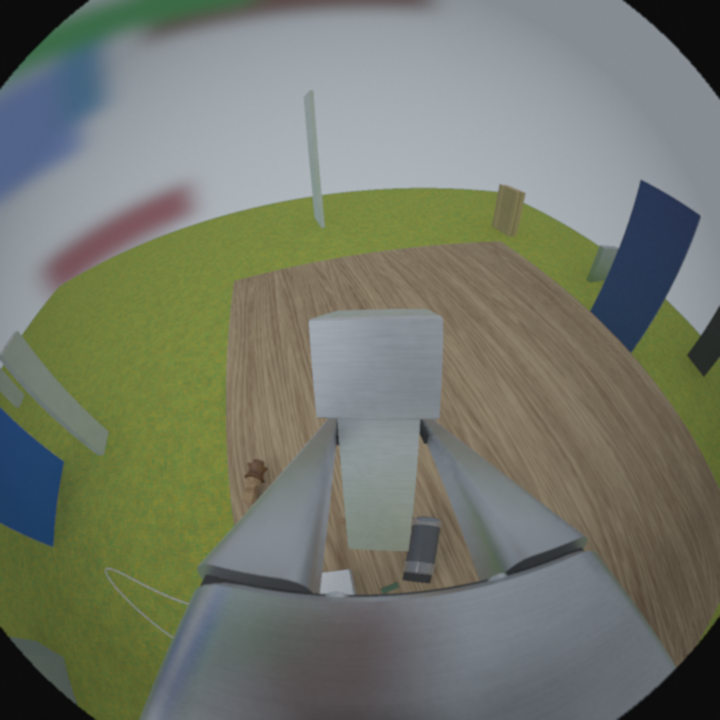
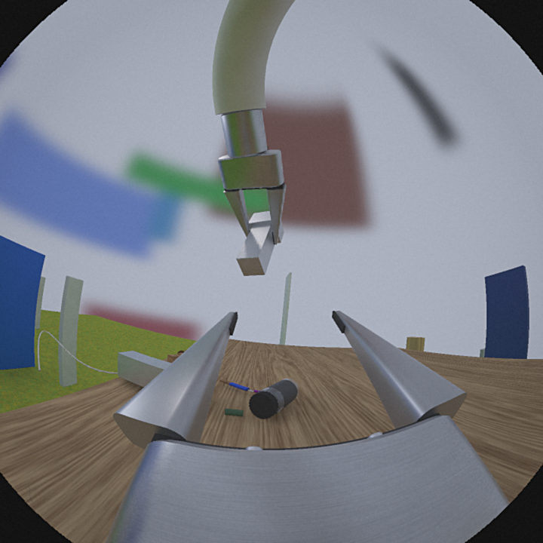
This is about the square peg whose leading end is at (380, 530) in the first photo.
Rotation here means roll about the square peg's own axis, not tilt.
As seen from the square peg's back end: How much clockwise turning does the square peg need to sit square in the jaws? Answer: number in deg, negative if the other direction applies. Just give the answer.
-8
